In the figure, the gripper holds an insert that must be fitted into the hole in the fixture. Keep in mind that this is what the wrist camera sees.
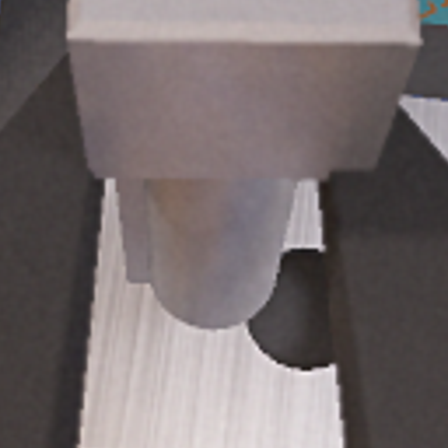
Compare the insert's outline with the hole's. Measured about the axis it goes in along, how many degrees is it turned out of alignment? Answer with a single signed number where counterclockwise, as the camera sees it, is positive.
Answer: +7 degrees
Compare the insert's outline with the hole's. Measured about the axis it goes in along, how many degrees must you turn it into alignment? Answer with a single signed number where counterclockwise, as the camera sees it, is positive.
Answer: -7 degrees
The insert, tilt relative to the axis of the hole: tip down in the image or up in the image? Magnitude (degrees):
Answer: down, 6°
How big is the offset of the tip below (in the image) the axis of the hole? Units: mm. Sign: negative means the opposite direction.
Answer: 0.6
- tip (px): [212, 267]
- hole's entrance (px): [305, 307]
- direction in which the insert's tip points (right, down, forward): [-0.02, 0.44, 0.90]
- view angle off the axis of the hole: 12°
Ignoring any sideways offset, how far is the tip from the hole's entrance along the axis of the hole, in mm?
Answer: Unclear from nearly end-on: probably 23 to 46 mm. A look from the side would help.
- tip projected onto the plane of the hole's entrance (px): [212, 311]
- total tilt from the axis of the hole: 6°
